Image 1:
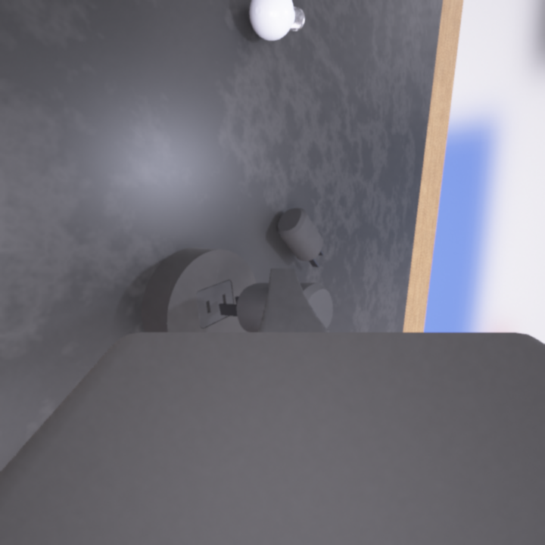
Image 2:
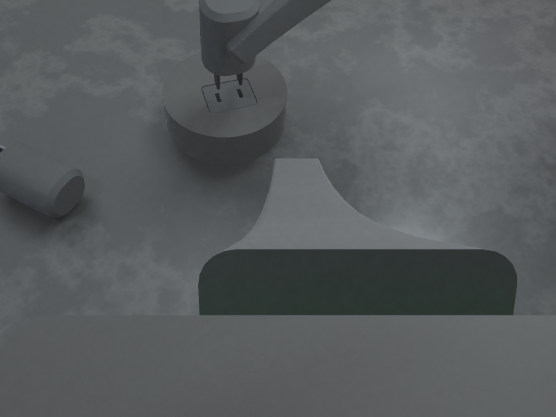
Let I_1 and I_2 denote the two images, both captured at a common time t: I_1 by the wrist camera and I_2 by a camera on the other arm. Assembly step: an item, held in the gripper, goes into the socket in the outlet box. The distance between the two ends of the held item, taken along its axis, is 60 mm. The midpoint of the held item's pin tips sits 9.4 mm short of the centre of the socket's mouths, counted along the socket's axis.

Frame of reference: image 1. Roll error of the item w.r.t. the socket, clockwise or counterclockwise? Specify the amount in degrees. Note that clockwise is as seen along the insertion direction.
0°

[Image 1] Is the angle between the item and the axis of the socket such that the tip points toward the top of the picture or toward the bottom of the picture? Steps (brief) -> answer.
Tip at [228, 305]
50 mm back along its center line: [301, 310]
If it were straight, that would be at [303, 322]
The difference has a component of 11.3 px toward the top of the picture
At about 2.13 px/mm, that's 11.3 / 2.13 = 5.3 mm
Its rear end leans asin(5.3 / 50) = 6° that way, so its tip points toward the bottom of the picture
So: Down
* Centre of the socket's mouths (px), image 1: [216, 303]
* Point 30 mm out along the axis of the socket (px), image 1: [255, 312]
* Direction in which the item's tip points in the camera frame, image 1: [-0.77, 0.02, 0.63]
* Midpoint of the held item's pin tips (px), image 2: [228, 83]
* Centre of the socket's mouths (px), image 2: [229, 95]
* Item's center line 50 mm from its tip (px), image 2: [229, 14]
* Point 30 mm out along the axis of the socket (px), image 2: [227, 53]
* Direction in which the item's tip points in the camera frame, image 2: [-0.08, 0.47, 0.88]
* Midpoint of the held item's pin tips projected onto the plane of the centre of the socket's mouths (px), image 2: [228, 95]
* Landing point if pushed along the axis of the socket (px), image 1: [217, 302]
